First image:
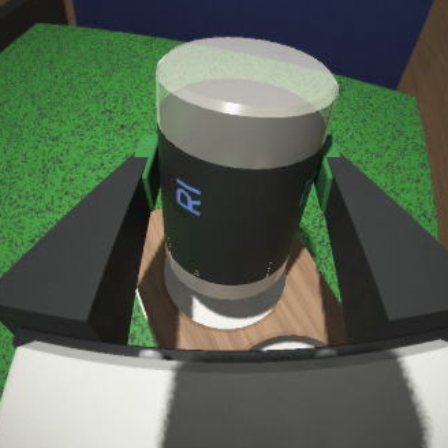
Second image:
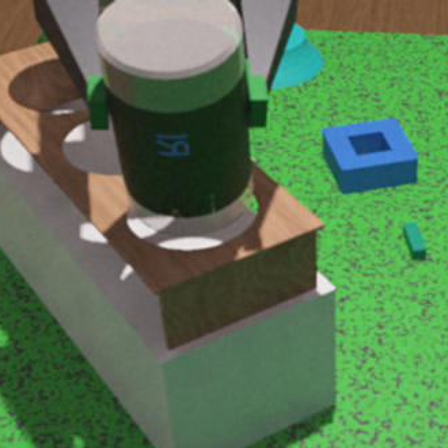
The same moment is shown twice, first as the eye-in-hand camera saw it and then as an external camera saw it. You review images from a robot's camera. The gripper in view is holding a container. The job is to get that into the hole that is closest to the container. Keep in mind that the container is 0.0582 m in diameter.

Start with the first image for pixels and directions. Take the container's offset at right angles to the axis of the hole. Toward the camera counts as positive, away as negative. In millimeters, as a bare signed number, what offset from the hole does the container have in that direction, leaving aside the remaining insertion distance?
-5.4

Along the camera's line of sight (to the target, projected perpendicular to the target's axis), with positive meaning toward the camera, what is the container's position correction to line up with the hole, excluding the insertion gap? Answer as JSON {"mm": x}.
{"mm": 5.4}

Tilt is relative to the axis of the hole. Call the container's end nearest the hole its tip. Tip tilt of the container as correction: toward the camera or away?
As correction, the tip should be tilted 11° away from the camera.

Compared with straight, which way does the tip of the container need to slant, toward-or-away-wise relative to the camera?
Away from the camera

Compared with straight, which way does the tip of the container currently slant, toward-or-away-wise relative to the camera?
Toward the camera
